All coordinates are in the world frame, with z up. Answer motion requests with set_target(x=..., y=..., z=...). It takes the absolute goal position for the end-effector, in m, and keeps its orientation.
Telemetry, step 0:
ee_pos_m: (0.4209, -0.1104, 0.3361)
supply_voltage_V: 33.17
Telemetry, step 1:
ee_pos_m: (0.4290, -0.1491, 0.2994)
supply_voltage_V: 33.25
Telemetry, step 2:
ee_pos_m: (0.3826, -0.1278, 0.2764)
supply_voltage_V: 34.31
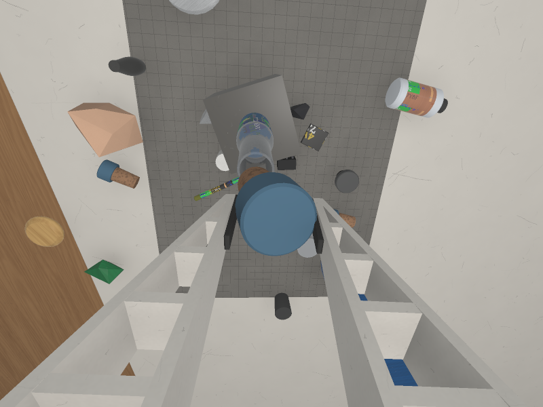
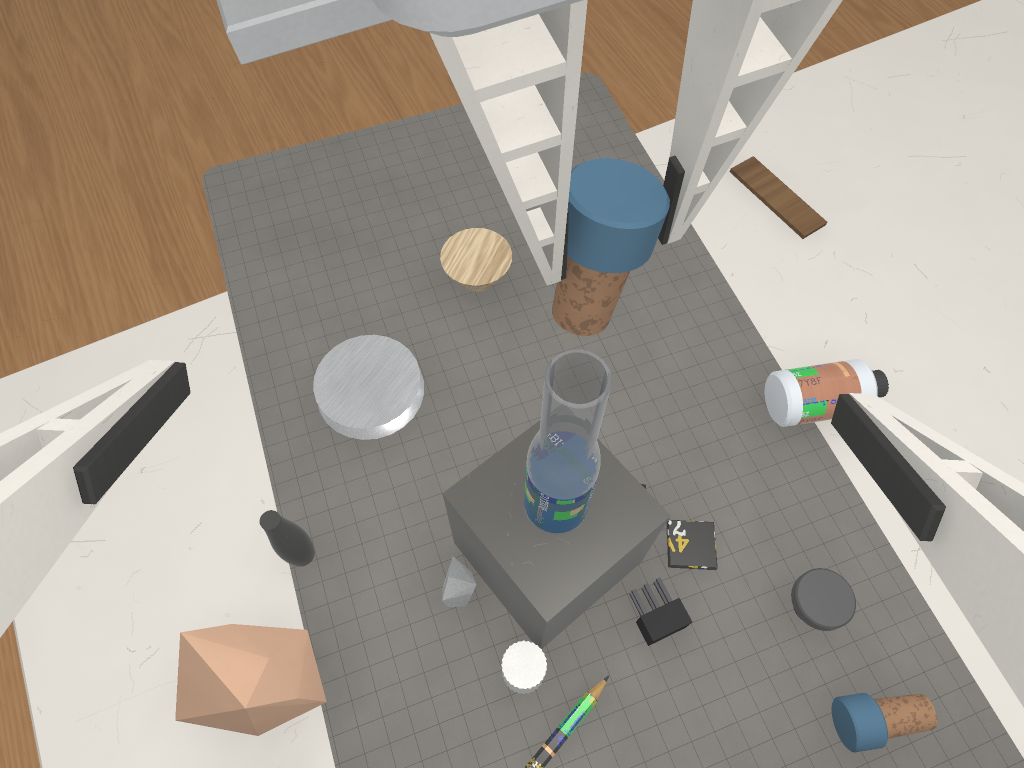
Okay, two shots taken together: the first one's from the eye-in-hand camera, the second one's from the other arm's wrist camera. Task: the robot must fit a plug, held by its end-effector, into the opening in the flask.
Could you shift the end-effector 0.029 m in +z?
set_target(x=0.3826, y=-0.1278, z=0.3054)
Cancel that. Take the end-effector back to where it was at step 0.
set_target(x=0.4209, y=-0.1104, z=0.3361)
